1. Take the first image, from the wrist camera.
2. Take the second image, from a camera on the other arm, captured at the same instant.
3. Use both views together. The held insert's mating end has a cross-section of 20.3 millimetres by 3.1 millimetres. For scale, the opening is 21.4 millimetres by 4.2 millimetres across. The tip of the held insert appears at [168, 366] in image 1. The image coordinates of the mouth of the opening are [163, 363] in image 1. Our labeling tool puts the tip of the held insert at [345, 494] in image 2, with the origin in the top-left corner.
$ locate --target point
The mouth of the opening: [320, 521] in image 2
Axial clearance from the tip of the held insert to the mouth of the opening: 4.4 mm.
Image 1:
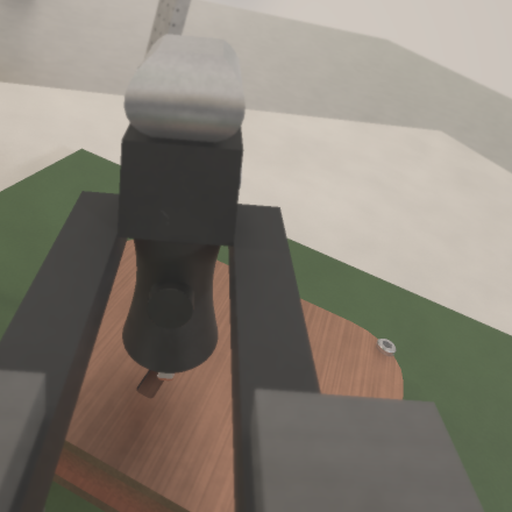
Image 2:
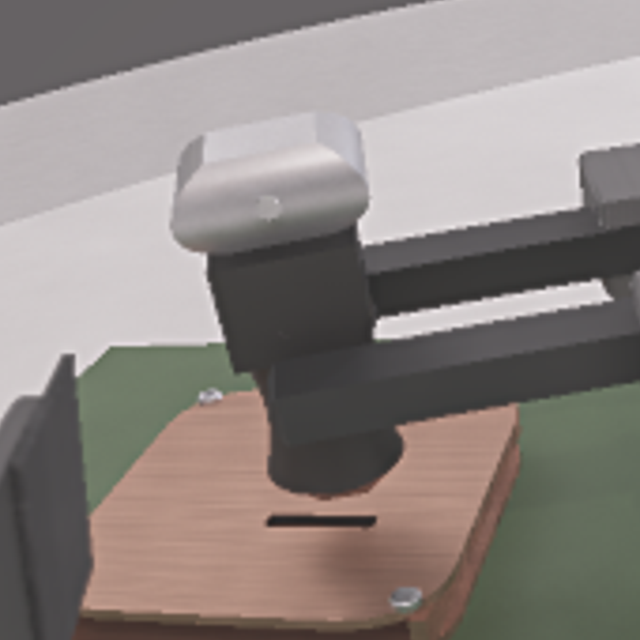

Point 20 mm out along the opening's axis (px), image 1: [186, 293]
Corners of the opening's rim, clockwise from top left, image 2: [270, 514], [379, 515], [373, 528], [262, 526]
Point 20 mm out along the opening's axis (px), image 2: [301, 422]
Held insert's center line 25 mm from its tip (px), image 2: [317, 383]
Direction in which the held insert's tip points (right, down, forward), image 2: [0.10, 0.74, 0.66]
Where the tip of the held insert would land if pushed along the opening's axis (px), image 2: [348, 515]
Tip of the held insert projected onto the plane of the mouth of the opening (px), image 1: [163, 381]
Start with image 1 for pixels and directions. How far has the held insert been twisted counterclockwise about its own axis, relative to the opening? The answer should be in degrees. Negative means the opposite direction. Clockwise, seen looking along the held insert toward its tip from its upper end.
+18.6
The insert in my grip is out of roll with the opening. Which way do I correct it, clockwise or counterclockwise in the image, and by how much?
Clockwise, by 18.6°.
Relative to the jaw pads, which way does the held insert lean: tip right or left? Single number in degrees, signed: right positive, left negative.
0.0
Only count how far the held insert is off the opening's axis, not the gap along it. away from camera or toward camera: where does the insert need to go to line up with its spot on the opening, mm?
away from camera, 5.1 mm
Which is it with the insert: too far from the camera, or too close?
Too close to the camera, 5.1 mm.
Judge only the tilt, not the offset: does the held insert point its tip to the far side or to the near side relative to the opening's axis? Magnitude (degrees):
0.9 deg to the near side
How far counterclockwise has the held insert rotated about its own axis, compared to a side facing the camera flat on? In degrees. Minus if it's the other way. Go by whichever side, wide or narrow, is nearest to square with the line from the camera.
-2.0
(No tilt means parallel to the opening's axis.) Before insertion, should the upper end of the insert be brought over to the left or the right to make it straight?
right
